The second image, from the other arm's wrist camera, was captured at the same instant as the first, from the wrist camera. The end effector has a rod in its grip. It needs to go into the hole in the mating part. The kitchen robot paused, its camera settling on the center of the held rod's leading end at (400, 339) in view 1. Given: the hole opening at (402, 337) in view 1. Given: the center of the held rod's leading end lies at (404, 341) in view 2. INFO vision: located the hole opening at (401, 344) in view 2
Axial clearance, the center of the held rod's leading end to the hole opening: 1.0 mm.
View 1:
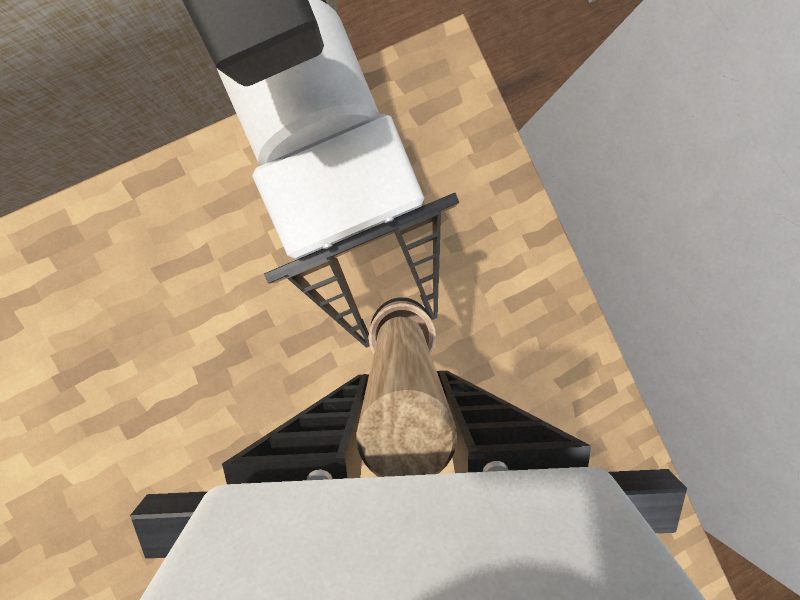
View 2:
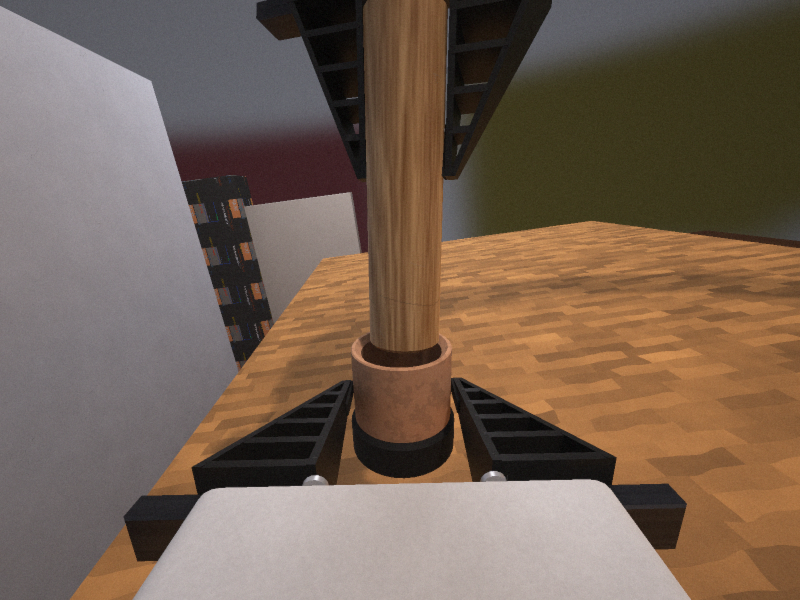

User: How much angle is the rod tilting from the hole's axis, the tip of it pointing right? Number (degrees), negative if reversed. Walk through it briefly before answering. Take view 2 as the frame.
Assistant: Tip at (404, 341)
50 mm back along its center line: (404, 190)
If it were straight, that would be at (401, 190)
The difference has a component of 3.6 px right
At about 3.27 px/mm, that's 3.6 / 3.27 = 1.1 mm
Its tail end leans asin(1.1 / 50) = 1° that way, so its tip points left
Answer: -1

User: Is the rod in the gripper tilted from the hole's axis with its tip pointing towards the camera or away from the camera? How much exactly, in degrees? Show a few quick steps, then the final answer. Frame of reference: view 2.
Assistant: If it were straight, the rod would be seen about 65° from end-on
It's seen about 70° from end-on
Its tail end leans 70 - 65 = 5° away from the camera, so its tip points towards the camera
Answer: 5 deg towards
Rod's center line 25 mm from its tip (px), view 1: (401, 352)
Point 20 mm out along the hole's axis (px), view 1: (402, 344)
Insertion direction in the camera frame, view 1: [0.00, -0.05, 1.00]
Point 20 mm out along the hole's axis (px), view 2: (399, 289)
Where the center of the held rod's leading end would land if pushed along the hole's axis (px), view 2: (404, 344)
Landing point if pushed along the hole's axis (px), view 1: (400, 338)
